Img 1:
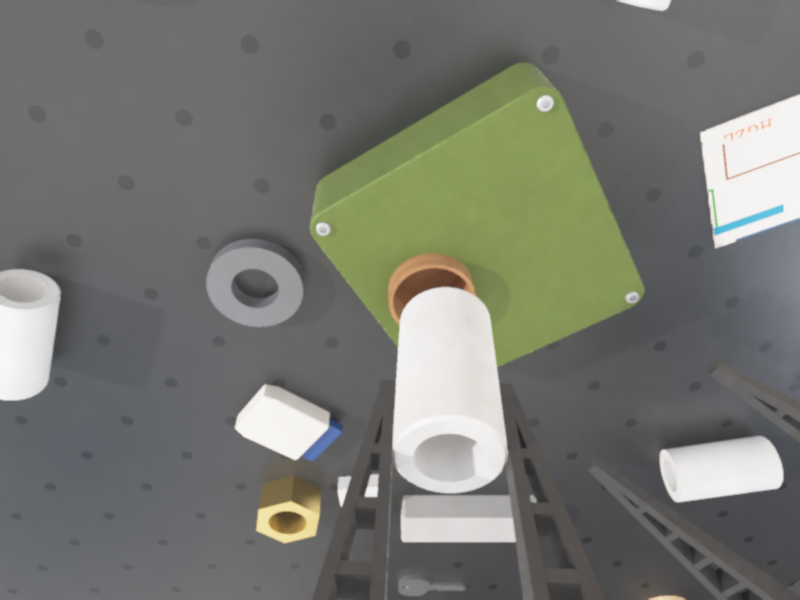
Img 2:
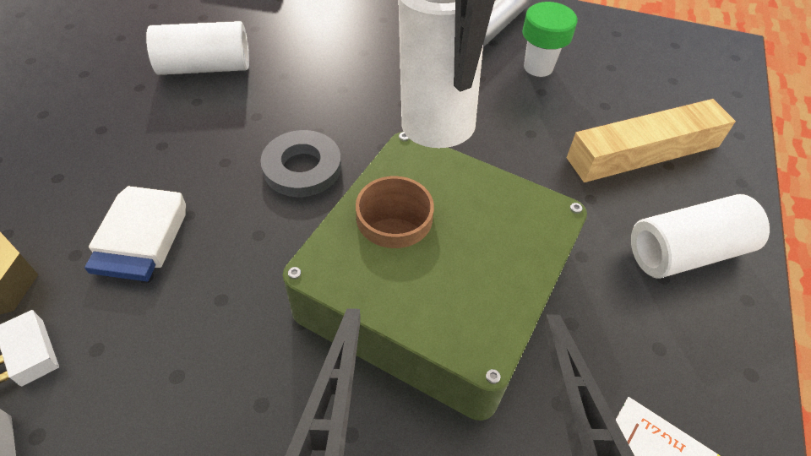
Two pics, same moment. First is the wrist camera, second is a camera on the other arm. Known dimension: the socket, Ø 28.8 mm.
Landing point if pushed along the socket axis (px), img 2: (431, 189)
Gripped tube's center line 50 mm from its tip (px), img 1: (449, 456)
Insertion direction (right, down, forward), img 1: [-0.03, -0.57, 0.82]
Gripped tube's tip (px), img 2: (438, 123)
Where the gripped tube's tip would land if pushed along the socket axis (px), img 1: (433, 260)
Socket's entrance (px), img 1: (432, 301)
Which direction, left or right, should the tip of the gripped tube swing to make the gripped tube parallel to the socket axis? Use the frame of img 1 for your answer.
Left
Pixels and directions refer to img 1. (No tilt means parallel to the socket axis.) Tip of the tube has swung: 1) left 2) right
2
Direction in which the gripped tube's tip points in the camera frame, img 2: [0.03, 0.65, 0.76]
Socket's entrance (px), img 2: (394, 205)
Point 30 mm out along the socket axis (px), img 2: (396, 152)
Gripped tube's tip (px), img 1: (445, 324)
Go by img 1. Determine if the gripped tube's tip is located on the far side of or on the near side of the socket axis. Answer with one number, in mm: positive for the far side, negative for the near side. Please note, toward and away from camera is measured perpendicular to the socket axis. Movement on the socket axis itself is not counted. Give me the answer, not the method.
-17.2
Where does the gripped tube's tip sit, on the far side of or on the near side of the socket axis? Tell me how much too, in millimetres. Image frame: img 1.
Near side, 17.2 mm
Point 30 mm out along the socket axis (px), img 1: (440, 354)
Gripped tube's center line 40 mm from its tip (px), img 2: (441, 21)
